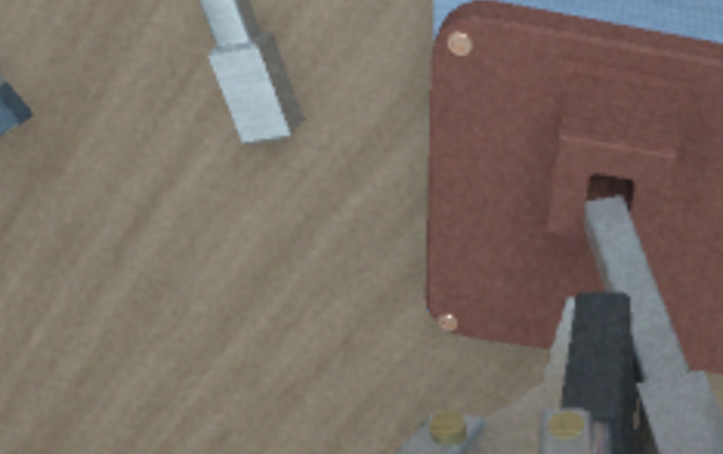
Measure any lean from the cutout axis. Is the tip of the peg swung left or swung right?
It's swung left.
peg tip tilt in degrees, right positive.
-17
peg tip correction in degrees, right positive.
17
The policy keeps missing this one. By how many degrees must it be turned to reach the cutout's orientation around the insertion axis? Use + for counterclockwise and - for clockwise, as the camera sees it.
-11°
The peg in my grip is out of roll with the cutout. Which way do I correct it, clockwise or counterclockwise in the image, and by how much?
Clockwise, by 11°.
